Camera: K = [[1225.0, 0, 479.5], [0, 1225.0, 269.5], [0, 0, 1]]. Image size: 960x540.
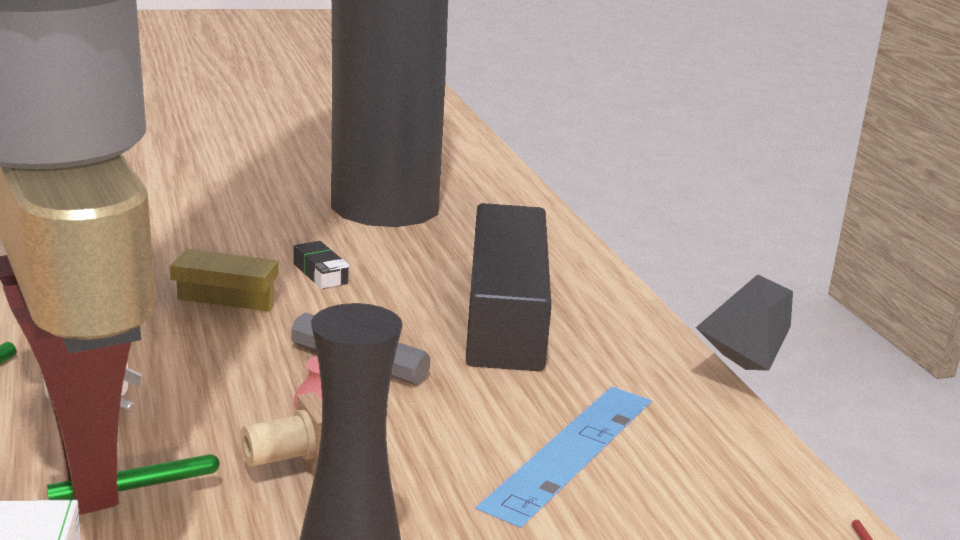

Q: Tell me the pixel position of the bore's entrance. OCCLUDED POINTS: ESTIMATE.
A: (247, 446)

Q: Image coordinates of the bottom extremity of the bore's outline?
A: (249, 457)

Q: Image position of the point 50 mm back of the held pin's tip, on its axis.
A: (96, 485)

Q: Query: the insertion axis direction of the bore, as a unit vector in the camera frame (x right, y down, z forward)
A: [0.89, -0.13, 0.44]

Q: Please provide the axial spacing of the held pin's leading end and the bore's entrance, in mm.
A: 12 mm

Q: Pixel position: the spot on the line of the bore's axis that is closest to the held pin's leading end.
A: (219, 452)

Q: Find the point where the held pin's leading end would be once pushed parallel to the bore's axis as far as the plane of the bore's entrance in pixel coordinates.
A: (247, 456)

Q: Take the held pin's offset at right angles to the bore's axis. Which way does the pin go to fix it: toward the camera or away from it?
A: Toward the camera, 3 mm.

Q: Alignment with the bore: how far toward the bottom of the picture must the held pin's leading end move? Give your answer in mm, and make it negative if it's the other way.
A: -4

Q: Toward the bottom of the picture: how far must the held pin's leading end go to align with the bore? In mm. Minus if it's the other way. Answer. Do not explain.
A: -4
